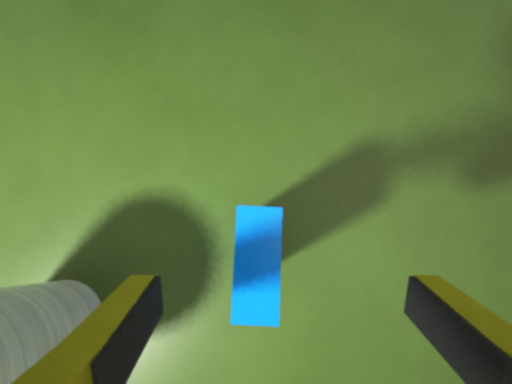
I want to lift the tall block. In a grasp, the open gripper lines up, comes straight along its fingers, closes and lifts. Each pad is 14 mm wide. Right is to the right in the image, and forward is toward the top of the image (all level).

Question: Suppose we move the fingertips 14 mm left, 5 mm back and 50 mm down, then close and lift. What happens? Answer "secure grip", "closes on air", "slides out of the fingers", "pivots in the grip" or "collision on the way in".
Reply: secure grip

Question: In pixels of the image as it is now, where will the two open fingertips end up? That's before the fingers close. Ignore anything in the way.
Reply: (170, 277) and (321, 277)

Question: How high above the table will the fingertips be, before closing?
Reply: 62 mm

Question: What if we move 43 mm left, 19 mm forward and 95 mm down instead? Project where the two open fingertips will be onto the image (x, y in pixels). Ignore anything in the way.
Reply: (152, 230) and (263, 231)

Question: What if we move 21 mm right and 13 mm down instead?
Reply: (231, 284) and (439, 284)

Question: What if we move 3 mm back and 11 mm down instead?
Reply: (173, 294) and (387, 294)

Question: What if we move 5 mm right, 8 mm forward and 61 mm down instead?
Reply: (210, 250) and (348, 250)

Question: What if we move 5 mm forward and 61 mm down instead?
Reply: (202, 256) and (340, 256)

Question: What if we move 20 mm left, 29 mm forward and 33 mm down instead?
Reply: (149, 211) and (316, 211)
